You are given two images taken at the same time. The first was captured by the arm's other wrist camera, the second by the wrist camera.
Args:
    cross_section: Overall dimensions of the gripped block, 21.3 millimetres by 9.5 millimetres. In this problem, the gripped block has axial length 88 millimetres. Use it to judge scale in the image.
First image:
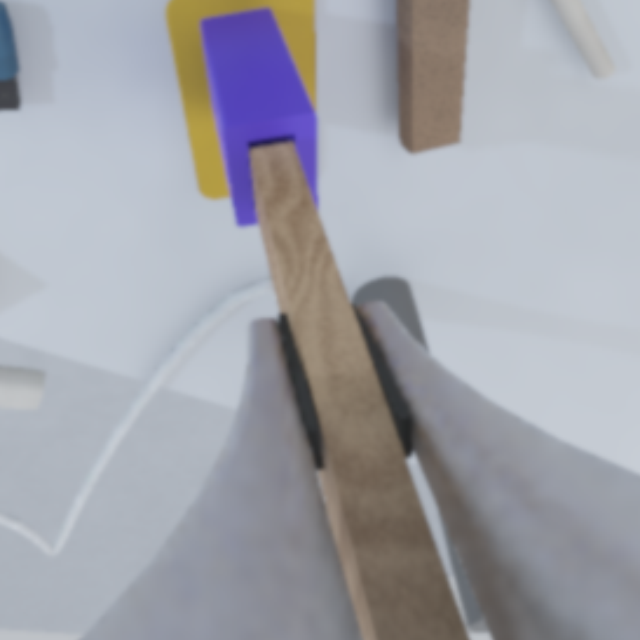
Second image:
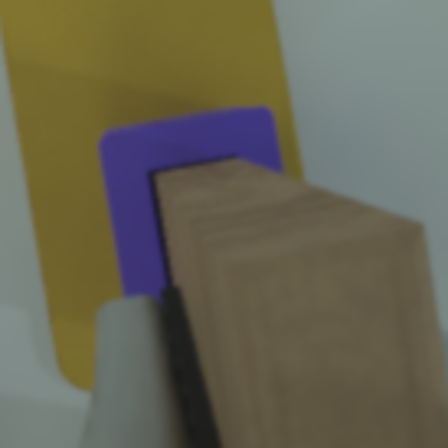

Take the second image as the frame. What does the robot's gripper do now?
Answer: It's lined up and straight, so push it straight in.
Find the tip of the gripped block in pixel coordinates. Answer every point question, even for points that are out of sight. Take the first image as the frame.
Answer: (273, 178)
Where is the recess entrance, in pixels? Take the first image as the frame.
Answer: (273, 174)
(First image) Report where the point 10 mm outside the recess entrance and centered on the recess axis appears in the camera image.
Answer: (283, 206)
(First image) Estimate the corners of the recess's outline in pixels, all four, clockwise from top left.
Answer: (247, 141), (294, 133), (297, 204), (255, 211)
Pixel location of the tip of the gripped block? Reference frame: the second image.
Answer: (212, 257)
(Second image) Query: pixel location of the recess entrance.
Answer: (208, 256)
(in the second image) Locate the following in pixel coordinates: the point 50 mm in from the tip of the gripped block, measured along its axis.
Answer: (264, 331)
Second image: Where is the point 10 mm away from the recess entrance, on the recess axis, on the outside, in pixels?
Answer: (215, 267)
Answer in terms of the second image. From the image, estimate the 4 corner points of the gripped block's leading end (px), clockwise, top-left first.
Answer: (164, 179), (231, 167), (259, 332), (192, 345)
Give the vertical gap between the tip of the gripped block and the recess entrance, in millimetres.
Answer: 1.1 mm
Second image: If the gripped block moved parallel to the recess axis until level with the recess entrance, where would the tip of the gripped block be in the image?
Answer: (211, 256)
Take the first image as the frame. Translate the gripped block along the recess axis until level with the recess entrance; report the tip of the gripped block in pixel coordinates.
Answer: (272, 174)
